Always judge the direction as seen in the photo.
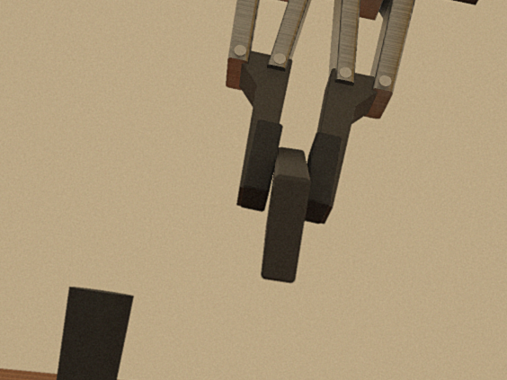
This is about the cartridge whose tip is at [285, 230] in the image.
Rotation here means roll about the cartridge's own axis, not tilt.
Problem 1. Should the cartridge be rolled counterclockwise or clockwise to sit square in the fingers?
Clockwise
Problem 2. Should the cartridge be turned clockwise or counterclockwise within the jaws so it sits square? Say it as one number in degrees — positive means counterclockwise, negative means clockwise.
-4
